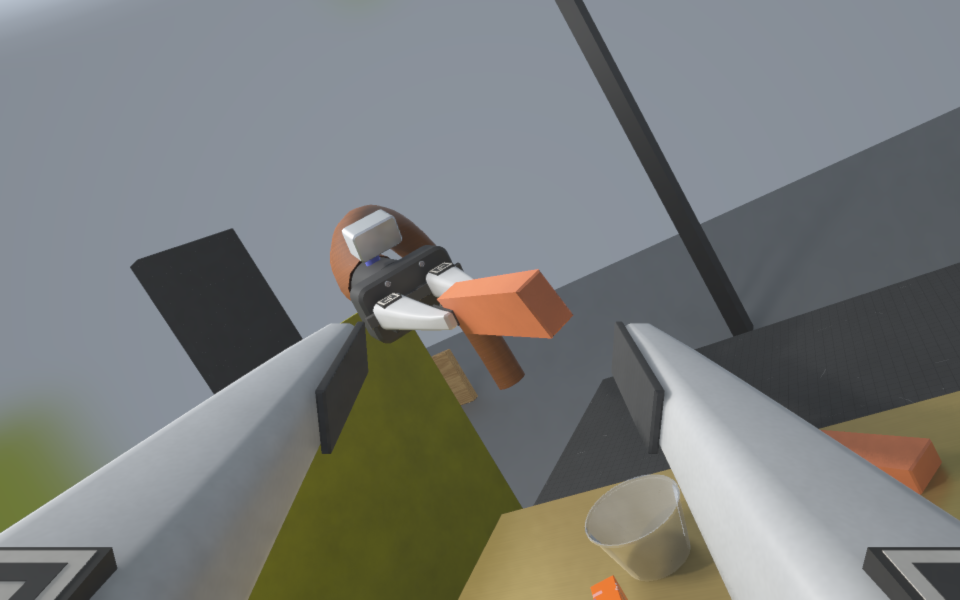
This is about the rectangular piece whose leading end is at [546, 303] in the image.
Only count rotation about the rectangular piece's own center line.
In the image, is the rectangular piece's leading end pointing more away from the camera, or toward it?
Toward

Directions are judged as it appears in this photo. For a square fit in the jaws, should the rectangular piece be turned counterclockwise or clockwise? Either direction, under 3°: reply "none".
Clockwise

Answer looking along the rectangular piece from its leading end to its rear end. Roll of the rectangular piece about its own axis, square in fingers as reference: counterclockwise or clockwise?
Counterclockwise
